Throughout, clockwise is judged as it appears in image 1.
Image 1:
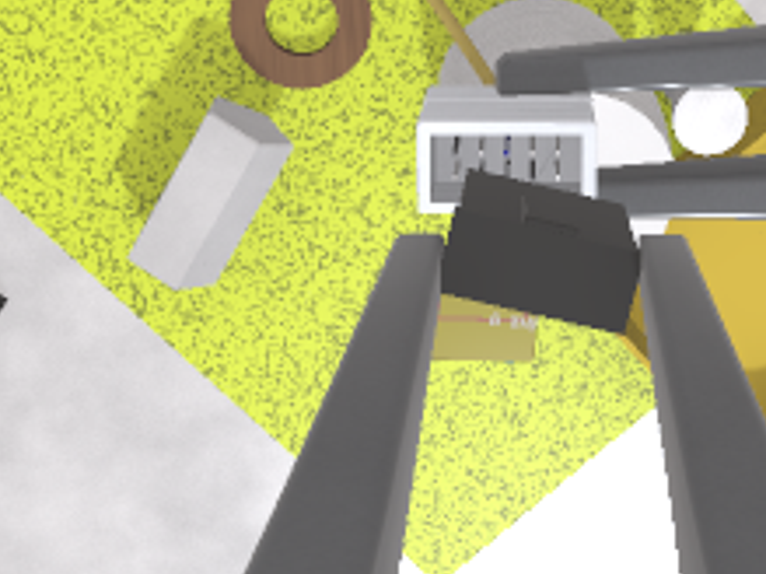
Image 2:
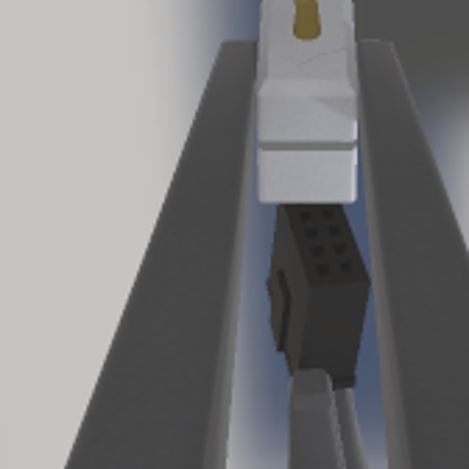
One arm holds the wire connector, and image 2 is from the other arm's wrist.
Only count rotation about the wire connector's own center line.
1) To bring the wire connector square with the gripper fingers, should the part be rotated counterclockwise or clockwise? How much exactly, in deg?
Counterclockwise, 14 degrees
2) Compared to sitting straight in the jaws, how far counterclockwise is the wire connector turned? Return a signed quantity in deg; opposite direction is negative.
-14
